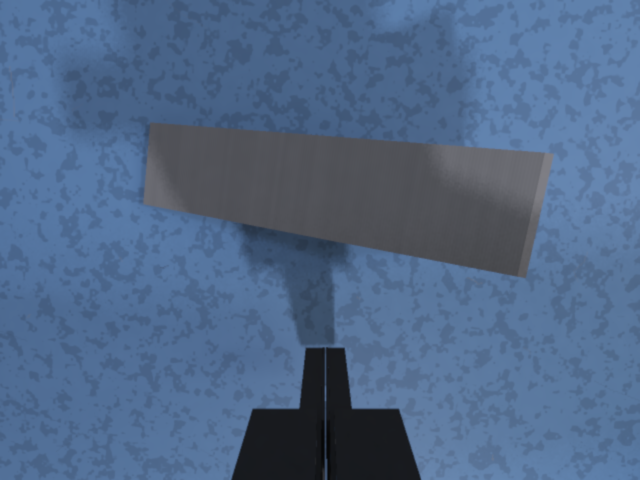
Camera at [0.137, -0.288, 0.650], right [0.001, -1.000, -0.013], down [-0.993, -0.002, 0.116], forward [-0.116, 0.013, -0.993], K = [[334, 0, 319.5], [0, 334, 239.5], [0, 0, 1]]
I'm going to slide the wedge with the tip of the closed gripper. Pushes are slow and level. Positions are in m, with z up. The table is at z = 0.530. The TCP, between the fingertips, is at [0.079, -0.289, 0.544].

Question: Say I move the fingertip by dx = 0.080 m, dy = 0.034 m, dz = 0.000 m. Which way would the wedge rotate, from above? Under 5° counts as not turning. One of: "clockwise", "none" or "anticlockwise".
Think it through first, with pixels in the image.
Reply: The push goes from [325, 375] to [214, 129].
In the image, it goes mostly up.
The center of mass is at [354, 193].
The push's line passes left of the center of mass.
Pushing up, left of the center of mass, turns it clockwise.
Answer: clockwise

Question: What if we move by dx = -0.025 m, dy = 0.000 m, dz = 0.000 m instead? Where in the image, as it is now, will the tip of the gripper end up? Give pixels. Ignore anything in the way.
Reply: [325, 444]

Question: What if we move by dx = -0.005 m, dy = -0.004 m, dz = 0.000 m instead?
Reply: [336, 391]
